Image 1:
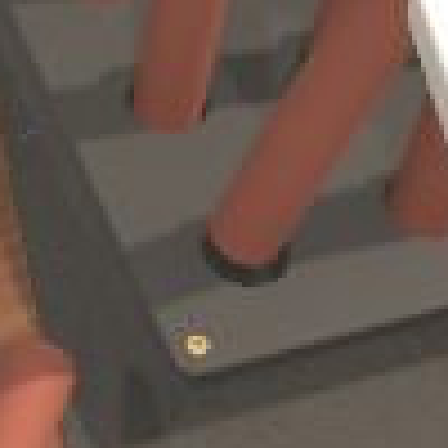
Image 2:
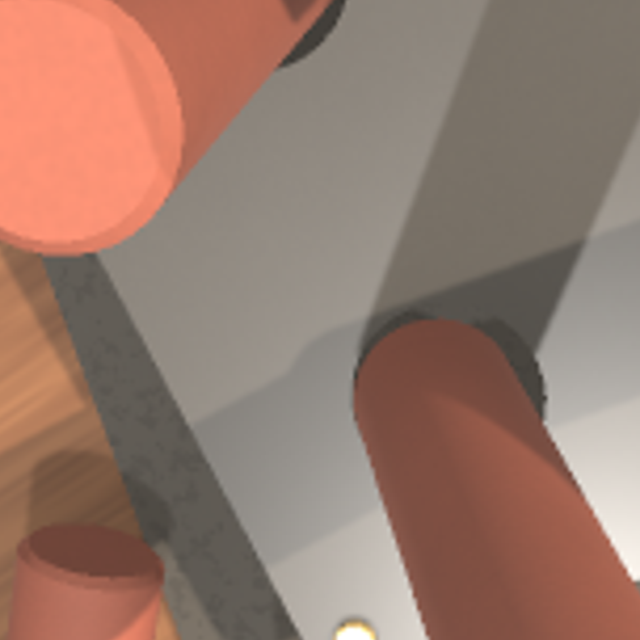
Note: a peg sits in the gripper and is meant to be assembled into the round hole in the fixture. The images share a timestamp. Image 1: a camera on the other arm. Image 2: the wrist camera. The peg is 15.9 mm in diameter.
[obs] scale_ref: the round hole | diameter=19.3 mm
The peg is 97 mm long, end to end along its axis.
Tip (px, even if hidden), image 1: (242, 237)
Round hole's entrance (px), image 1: (246, 249)
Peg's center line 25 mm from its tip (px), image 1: (288, 164)
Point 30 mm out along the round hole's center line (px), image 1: (271, 157)
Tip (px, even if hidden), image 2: (434, 396)
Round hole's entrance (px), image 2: (448, 400)
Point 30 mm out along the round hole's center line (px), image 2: (424, 508)
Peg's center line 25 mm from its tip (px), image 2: (472, 483)
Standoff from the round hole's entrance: 2 mm
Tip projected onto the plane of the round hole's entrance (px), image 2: (436, 389)
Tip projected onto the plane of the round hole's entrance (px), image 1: (240, 244)

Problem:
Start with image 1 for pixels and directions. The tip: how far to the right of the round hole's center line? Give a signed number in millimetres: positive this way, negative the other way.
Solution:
-1

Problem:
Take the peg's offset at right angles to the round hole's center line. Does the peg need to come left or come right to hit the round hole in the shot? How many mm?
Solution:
Right, 1 mm

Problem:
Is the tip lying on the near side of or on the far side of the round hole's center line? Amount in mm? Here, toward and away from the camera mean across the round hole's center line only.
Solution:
Far side, 1 mm

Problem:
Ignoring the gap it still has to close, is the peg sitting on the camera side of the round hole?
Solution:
No

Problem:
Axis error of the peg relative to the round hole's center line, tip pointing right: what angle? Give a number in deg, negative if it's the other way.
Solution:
-12

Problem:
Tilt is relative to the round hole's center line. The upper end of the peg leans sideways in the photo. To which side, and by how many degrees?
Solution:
Right, 12°

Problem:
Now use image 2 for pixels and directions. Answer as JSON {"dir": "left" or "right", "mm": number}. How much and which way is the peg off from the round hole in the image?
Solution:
{"dir": "left", "mm": 1}
